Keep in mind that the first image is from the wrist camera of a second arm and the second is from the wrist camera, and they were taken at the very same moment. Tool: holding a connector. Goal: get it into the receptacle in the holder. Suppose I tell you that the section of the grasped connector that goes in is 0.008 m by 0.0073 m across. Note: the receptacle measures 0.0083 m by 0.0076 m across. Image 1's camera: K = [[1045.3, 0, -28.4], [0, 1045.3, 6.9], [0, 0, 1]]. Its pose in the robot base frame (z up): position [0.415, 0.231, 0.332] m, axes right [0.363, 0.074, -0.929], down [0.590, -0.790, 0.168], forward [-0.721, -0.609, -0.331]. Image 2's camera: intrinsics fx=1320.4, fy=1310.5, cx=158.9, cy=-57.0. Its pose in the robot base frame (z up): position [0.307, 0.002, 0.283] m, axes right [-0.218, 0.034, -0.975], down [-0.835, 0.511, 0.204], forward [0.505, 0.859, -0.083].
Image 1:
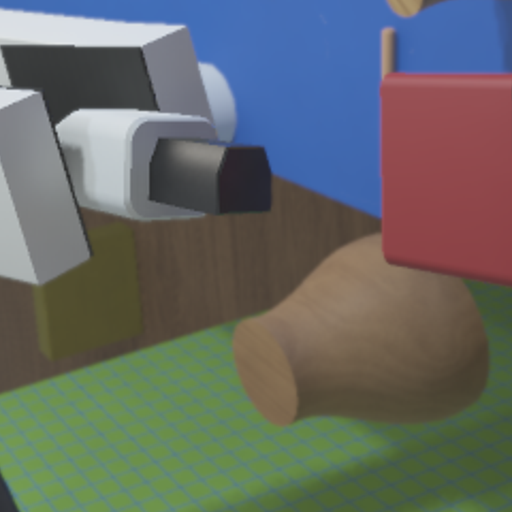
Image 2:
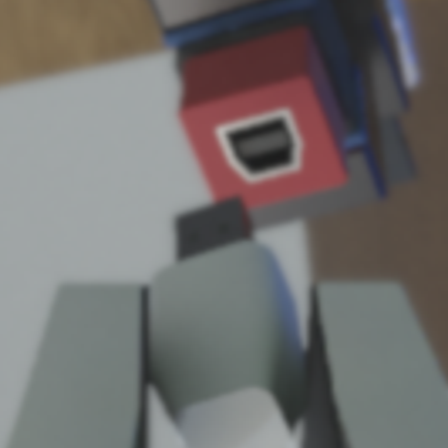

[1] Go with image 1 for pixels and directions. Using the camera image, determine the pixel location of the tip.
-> (246, 180)
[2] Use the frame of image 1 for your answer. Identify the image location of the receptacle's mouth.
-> (437, 164)
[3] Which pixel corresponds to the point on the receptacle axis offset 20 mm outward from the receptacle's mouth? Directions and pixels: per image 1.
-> (271, 149)
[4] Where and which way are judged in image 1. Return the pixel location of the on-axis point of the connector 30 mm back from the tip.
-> (88, 153)
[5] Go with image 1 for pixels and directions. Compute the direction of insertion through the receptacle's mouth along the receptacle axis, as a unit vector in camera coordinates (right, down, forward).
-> [0.55, -0.04, -0.84]
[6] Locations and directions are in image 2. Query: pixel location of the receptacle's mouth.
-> (263, 147)
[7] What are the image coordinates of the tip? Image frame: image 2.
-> (218, 228)
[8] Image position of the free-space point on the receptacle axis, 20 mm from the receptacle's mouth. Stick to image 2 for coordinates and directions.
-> (261, 241)
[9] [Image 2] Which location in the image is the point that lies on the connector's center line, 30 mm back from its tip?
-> (231, 417)
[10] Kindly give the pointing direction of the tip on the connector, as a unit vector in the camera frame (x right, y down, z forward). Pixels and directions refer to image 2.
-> [0.00, -0.39, 0.92]
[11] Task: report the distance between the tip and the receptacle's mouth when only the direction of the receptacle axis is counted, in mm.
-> 20 mm
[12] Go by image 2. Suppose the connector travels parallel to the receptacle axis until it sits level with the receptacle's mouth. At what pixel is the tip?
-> (225, 135)
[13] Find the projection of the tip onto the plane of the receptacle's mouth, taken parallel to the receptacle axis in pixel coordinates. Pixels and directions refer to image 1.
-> (412, 201)
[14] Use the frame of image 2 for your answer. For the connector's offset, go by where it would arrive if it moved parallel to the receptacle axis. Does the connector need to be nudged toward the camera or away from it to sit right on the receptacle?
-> Away from it
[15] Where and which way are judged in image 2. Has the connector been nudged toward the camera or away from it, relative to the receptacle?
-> Toward it
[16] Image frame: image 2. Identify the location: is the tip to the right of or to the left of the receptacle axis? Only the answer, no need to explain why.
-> left
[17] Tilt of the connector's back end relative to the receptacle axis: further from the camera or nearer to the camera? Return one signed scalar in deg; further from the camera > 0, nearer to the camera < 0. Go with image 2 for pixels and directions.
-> -1
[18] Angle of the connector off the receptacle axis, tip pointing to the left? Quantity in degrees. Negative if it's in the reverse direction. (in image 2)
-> +5
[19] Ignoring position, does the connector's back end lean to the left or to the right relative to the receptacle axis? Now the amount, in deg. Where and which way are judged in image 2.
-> right, 5°
